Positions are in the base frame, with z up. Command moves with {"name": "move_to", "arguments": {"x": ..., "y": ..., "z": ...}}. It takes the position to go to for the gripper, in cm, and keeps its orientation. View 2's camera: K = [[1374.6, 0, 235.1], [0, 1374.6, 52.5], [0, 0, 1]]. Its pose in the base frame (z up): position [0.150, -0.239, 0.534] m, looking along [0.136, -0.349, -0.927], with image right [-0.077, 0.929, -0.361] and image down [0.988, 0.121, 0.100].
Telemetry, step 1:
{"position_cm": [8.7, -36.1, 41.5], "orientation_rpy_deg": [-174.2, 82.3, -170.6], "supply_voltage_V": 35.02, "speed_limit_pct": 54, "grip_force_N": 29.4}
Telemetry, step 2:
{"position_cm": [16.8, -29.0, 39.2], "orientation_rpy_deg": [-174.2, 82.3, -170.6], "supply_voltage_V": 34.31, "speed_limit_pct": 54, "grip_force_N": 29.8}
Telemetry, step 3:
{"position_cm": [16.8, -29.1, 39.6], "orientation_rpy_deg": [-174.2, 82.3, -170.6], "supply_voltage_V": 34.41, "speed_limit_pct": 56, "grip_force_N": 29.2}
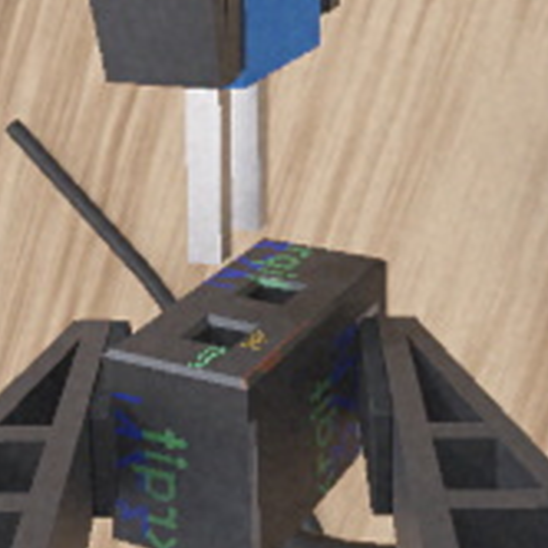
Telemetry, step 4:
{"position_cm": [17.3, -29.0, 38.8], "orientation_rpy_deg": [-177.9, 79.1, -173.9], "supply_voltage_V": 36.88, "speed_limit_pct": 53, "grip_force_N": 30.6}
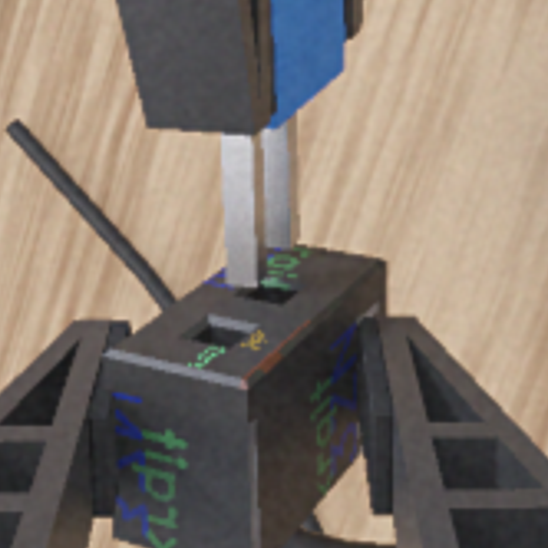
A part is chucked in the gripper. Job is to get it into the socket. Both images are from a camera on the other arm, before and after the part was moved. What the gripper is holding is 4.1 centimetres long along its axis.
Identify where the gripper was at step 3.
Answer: [16.8, -29.1, 39.6]
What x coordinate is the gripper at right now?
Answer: 17.3
